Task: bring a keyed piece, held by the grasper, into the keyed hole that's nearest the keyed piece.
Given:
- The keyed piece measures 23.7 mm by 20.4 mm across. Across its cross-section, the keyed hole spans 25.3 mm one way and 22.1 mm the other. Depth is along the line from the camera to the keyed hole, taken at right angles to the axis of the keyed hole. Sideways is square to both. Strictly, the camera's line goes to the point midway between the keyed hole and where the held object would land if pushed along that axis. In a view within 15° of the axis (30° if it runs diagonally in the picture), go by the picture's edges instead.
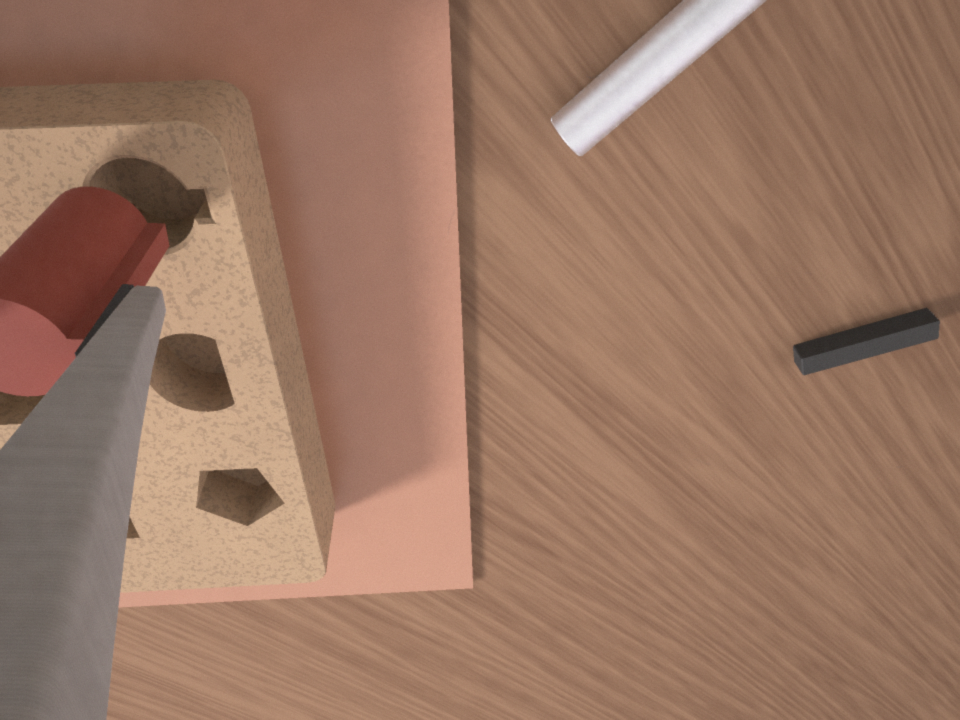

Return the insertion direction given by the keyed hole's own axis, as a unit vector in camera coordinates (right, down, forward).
[-0.05, -0.61, 0.79]
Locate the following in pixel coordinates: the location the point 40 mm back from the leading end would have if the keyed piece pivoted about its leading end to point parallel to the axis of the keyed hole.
(14, 343)
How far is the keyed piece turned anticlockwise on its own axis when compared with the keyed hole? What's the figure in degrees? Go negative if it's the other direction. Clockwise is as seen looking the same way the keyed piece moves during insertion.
-6
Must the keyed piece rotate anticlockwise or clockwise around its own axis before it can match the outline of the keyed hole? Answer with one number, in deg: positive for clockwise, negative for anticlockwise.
-6
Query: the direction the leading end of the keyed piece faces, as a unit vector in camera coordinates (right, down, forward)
[-0.05, -0.61, 0.79]
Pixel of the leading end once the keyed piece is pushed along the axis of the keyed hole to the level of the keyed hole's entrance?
(112, 216)
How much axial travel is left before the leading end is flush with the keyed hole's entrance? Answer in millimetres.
6.8 mm
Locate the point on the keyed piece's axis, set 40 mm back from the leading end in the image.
(14, 342)
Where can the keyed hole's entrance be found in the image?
(140, 208)
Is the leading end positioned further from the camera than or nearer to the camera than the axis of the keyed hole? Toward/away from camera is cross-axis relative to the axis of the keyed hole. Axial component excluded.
further
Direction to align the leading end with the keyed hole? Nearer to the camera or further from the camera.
nearer
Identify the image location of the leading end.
(101, 231)
